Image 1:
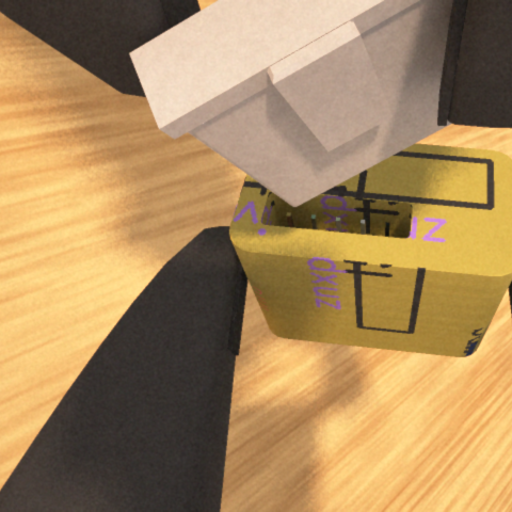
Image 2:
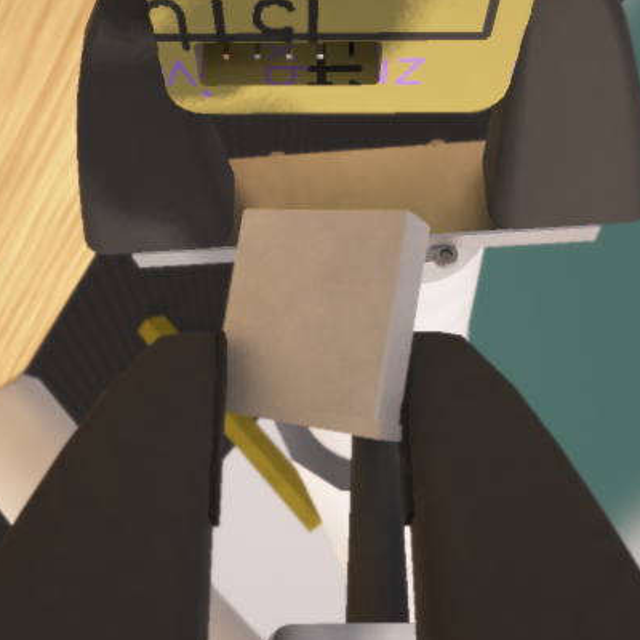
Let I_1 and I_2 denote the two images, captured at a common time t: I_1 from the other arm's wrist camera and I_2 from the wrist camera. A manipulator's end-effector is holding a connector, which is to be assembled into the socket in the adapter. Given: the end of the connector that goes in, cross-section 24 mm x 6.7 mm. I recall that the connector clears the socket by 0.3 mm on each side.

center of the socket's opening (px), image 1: [337, 213]
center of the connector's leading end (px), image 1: [367, 141]
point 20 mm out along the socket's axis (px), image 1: [328, 123]
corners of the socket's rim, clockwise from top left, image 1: [269, 189], [412, 203], [409, 239], [259, 224]
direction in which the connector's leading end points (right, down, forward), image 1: [0.20, 0.16, 0.97]
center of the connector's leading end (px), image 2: [333, 216]
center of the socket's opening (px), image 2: [288, 64]
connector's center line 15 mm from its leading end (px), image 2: [314, 334]
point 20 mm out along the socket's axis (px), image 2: [287, 183]
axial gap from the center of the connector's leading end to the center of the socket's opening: 21.7 mm
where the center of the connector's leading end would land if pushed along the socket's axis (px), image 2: [330, 88]
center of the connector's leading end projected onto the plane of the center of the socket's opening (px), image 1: [368, 238]
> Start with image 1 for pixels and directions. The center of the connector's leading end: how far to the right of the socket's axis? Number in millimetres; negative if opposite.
4.8
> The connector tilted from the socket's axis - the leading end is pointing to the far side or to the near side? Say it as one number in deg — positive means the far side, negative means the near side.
21
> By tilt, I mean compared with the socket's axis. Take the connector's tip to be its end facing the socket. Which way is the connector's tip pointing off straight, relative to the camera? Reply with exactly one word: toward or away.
away
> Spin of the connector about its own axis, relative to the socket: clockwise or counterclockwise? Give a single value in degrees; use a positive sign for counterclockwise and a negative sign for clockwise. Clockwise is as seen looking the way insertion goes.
30
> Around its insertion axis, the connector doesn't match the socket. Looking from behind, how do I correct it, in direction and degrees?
Clockwise by 30°
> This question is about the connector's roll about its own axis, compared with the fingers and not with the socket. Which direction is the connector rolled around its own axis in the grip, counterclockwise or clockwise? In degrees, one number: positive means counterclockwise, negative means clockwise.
32
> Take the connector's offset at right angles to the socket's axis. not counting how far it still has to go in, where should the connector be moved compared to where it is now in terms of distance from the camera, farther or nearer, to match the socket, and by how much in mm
farther, 5.2 mm
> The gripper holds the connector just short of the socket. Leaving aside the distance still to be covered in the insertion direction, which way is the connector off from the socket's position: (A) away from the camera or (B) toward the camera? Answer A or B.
B
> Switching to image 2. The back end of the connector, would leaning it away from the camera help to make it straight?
No
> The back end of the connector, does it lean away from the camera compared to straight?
Yes
